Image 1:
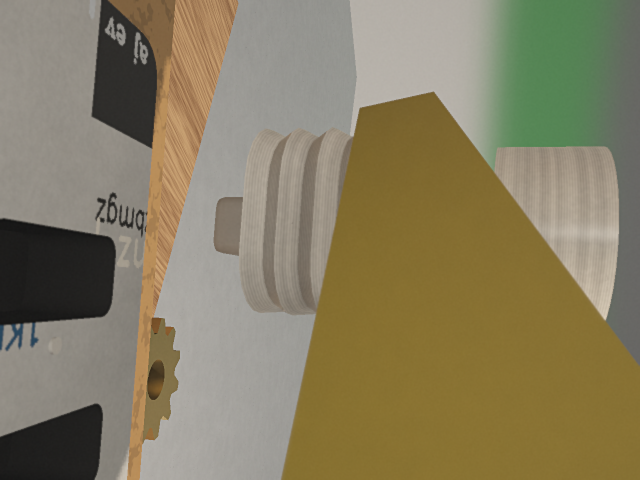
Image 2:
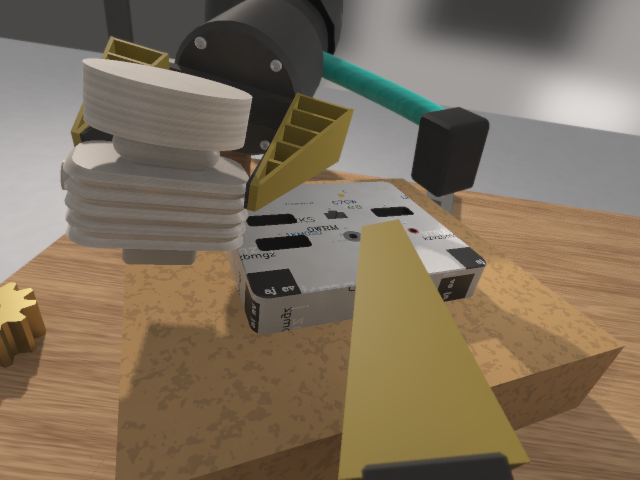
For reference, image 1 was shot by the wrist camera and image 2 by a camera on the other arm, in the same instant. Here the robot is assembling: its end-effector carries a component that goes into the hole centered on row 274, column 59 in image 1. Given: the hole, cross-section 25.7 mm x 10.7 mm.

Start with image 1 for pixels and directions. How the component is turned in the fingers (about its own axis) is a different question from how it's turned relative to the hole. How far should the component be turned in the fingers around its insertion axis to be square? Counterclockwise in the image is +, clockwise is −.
-29°
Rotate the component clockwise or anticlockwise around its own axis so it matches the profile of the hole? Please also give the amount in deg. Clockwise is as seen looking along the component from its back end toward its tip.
1° anticlockwise
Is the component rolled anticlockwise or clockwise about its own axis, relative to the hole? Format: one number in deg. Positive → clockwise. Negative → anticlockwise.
1
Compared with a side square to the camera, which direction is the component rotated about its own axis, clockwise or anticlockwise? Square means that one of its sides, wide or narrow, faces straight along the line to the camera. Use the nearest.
Clockwise
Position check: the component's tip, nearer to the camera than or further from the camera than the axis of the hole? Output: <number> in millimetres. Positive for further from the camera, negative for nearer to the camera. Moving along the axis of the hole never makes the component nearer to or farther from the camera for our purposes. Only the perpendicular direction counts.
54
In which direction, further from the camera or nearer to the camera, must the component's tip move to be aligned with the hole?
Nearer
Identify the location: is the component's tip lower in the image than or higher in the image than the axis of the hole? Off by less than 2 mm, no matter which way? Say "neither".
Higher
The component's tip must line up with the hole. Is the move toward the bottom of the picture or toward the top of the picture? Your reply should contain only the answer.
Down
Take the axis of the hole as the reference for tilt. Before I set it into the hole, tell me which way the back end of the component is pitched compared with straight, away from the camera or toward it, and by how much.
Toward the camera by 8°
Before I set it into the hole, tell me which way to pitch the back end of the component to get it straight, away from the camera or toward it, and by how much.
Away from the camera by 8°
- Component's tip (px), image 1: [242, 230]
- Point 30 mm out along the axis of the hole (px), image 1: [314, 288]
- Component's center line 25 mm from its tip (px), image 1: [363, 235]
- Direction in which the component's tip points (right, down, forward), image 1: [-0.95, -0.04, 0.30]
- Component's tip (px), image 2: [159, 257]
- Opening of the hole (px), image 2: [284, 242]
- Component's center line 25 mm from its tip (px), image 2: [164, 198]
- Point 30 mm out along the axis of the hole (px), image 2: [289, 183]
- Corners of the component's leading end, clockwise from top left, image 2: [124, 249], [191, 251], [193, 265], [123, 264]
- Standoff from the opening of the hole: 6 mm
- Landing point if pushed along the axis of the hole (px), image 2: [160, 269]
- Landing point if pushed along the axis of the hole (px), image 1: [216, 229]
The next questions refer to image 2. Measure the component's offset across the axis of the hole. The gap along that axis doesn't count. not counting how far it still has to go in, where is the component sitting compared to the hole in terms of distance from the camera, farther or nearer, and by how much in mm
nearer, 20 mm
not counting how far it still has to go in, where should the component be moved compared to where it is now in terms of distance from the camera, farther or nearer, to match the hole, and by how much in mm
farther, 20 mm
